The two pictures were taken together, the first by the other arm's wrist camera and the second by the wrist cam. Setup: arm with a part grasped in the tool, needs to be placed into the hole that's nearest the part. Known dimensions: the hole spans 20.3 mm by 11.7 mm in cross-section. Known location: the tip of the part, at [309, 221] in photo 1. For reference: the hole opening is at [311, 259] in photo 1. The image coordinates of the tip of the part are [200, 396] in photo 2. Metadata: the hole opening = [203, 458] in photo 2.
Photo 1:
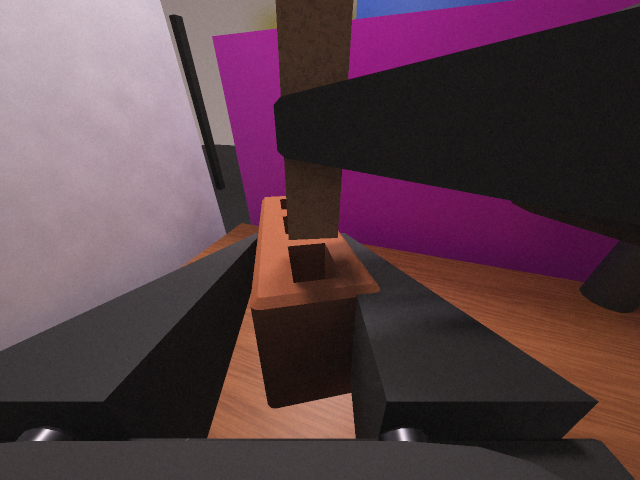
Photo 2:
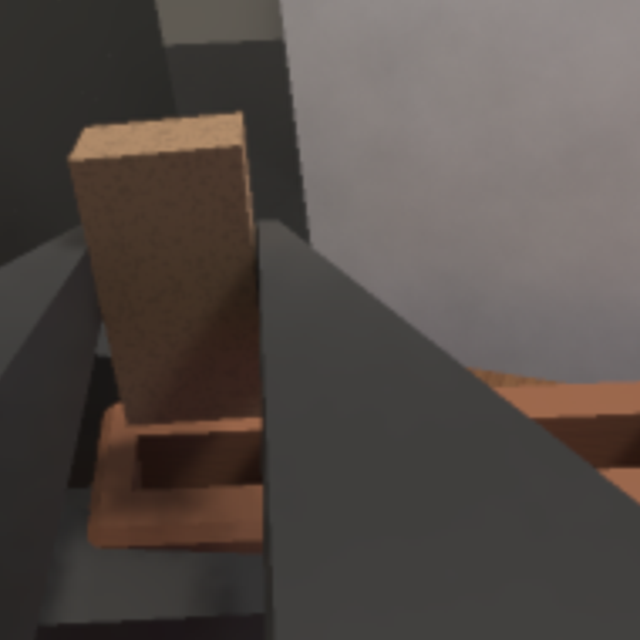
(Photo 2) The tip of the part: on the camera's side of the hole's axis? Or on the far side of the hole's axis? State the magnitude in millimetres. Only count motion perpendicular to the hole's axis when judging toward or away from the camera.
Far side, 0.3 mm
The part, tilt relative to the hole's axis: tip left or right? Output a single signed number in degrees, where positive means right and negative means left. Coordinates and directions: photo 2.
+5.0
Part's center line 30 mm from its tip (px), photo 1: [308, 74]
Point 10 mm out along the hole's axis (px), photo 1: [310, 225]
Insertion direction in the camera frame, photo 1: [0.01, 0.90, 0.43]
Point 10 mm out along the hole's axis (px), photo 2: [200, 404]
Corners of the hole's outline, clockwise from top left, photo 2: [136, 435], [269, 429], [276, 484], [130, 491]
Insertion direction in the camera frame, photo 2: [0.01, 0.88, 0.47]
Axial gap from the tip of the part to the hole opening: 11.2 mm
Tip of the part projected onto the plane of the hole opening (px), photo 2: [203, 457]
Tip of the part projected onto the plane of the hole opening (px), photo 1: [310, 260]
